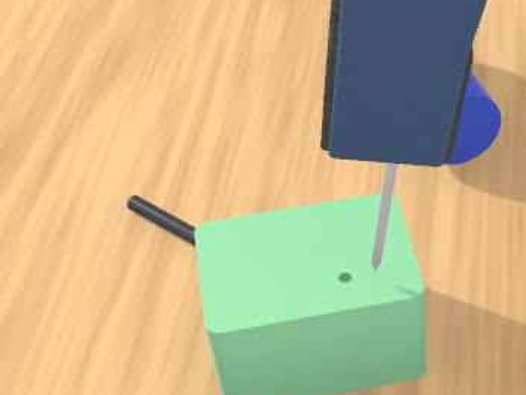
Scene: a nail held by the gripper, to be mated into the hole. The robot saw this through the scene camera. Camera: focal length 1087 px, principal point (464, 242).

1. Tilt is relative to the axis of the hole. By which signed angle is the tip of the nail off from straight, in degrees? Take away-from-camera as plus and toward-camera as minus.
+7°
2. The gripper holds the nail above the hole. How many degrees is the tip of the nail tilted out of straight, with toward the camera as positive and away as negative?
-7°
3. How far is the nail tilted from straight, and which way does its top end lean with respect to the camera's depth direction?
7 degrees, top end toward the camera
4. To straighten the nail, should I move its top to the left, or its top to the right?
Top to the left
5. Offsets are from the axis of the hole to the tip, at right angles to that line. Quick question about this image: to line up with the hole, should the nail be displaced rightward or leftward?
It should be displaced leftward.
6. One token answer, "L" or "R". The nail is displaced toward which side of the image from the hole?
R
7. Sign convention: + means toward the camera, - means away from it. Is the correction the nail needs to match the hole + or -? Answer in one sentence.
The correction is -.
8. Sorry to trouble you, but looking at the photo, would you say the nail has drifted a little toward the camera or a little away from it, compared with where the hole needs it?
toward
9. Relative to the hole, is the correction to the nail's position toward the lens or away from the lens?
Away from the lens
